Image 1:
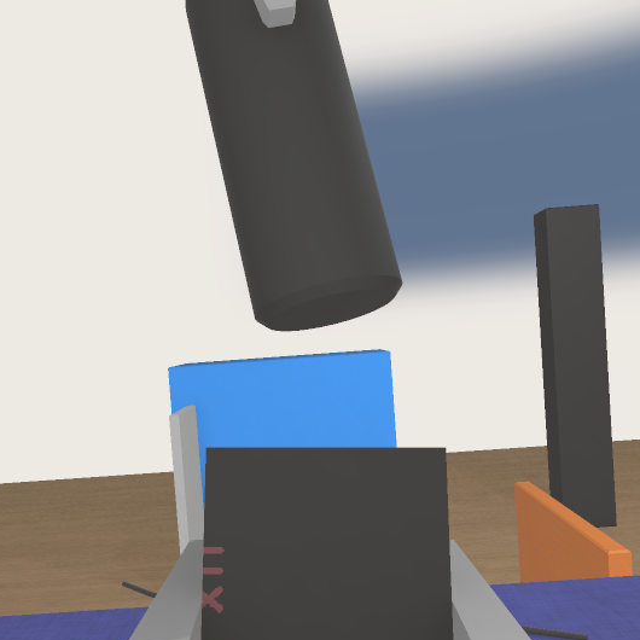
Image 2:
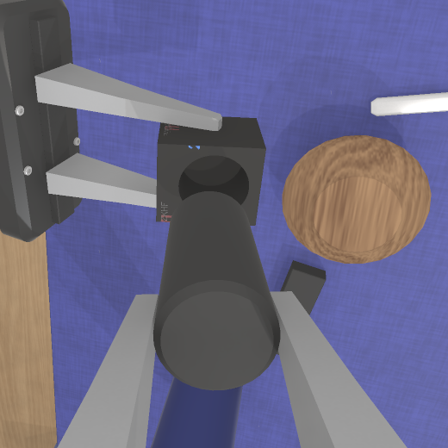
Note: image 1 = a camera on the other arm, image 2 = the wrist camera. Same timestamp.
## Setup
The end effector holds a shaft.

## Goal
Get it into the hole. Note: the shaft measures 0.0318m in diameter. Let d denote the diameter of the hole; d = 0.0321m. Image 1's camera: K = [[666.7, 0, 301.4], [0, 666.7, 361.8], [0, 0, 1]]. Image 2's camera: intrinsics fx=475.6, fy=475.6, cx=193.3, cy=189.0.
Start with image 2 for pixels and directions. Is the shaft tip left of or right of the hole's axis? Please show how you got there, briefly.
Leading end at [209, 227], hole at [213, 187]
Gap along the axis ≈ 29.7 mm
Pushed straight in, it lands at [207, 190]
Its miss has a component of 6.9 px left
Scale that way ≈ 2.2 px/mm
Offset = 6.9 / 2.2 = 3.1 mm
Answer: Left

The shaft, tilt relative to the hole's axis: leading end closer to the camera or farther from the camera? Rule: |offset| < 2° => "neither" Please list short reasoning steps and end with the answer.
Leading end at [209, 227]
50 mm back along its center line: [213, 288]
If it were straight, that would be at [214, 318]
The difference has a component of 27.6 px closer to the camera
At about 2.45 px/mm, that's 27.6 / 2.45 = 11.3 mm
Its back end leans asin(11.3 / 50) = 13° that way, so its leading end points farther from the camera
Answer: Farther

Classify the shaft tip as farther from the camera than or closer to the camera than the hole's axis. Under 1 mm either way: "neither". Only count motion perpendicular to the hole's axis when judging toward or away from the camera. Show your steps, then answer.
Image 2: leading end at [209, 227], hole at [213, 187]
Image 1: leading end at [330, 311], hole at [321, 454]
Let g be the gap along the axis, d the offset away from image 2's camera, and s the offset to the right in image 2
s ≈ -3.1 mm
In image 2 it looks 16.0 mm out along the axis: 0.49 g + 0.87 d + 0.01 s = 16.0
In image 1 it looks 29.8 mm out along the axis: 1.0 g - 0.01 d - 0.05 s = 29.8
Solving: g = 29.7 mm, d = 1.7 mm
Answer: Farther
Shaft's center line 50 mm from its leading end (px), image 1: [278, 97]
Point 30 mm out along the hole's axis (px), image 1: [321, 313]
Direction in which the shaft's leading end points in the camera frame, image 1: [0.22, 0.96, -0.16]
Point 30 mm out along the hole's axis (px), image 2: [216, 224]
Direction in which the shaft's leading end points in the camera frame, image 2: [0.01, -0.29, 0.96]
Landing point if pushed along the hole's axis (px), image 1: [332, 453]
